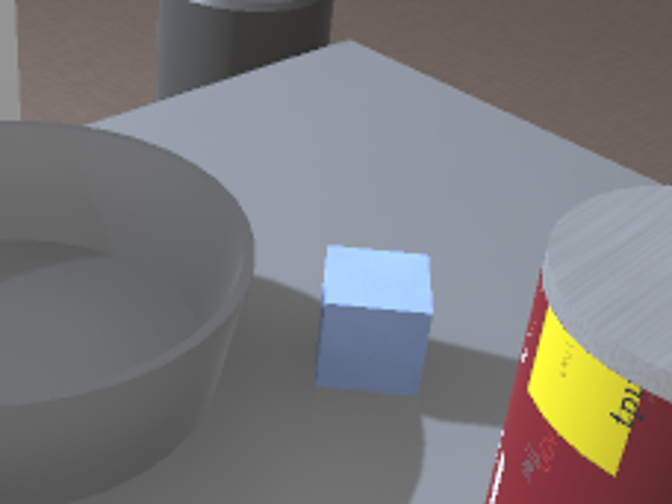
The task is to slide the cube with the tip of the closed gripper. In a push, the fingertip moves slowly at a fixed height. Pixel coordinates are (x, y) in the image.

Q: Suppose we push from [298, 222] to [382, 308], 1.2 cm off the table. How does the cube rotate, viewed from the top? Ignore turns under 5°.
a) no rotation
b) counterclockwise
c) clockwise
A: c
